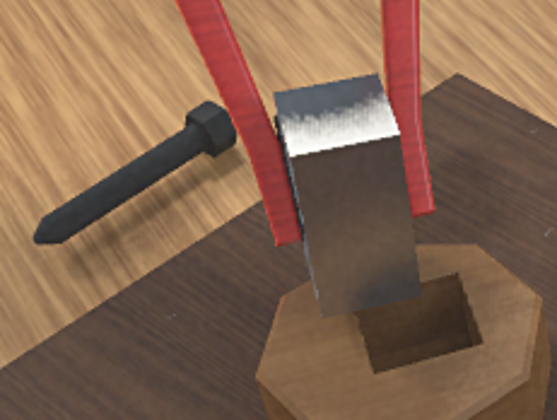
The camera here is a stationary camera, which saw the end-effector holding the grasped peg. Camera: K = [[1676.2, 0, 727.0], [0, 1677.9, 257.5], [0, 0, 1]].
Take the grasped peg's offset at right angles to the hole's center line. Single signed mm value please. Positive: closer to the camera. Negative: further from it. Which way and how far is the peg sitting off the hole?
-18.1
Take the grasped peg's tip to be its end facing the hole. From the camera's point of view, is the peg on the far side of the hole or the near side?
The far side
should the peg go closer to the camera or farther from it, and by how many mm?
closer to the camera, 18.1 mm
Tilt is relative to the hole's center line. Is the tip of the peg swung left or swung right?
It's swung left.
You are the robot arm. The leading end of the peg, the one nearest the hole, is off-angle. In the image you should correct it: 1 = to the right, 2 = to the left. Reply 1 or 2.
1
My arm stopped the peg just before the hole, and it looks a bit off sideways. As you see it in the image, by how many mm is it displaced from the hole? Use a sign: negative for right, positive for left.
+12.0 mm
